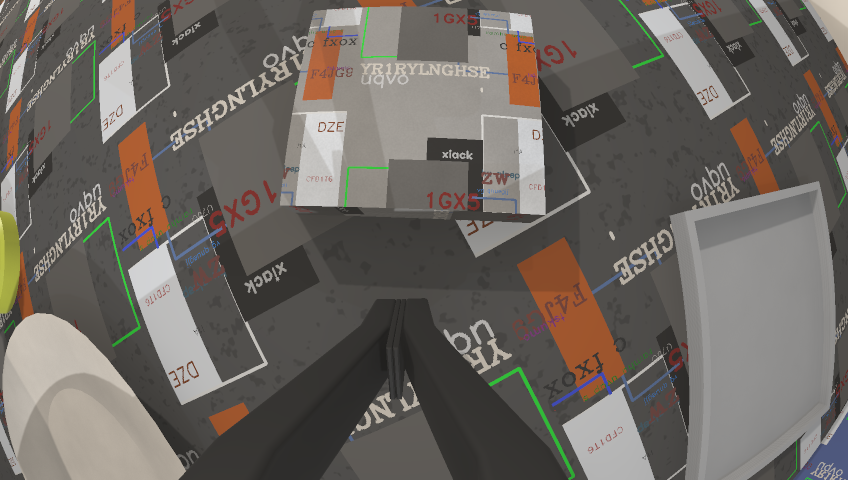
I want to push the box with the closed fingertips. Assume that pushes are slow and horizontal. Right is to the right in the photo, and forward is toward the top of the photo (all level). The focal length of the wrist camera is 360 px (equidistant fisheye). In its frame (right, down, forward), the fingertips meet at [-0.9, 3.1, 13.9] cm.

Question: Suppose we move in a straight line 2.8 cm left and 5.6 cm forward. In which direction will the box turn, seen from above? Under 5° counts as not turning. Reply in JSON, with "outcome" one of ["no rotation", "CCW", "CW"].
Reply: {"outcome": "CW"}
